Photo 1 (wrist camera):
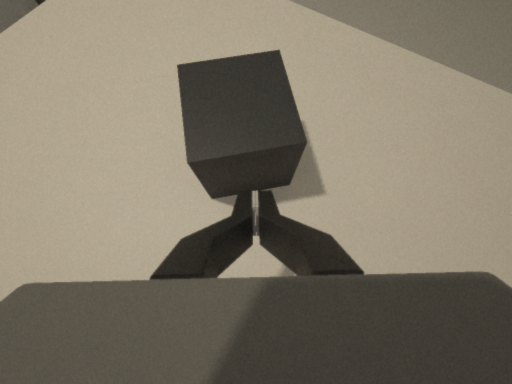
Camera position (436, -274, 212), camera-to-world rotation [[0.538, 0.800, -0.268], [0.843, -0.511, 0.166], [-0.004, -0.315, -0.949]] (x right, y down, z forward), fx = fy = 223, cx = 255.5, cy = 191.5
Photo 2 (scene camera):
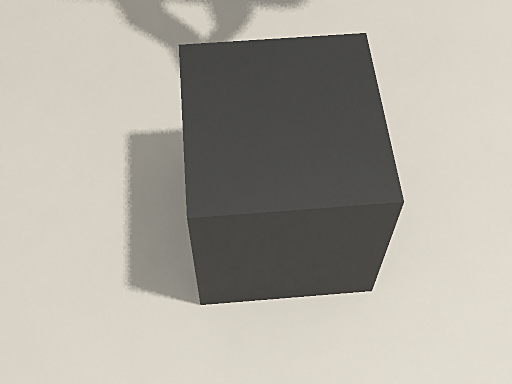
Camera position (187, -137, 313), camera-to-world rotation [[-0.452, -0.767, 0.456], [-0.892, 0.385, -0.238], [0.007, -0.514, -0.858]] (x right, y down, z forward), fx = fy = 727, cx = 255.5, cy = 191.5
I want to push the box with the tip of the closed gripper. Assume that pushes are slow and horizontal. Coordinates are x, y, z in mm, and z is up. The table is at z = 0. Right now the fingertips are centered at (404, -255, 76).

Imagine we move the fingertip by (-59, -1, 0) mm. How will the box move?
It slides, and turns clockwise by about 20° (seen from above).
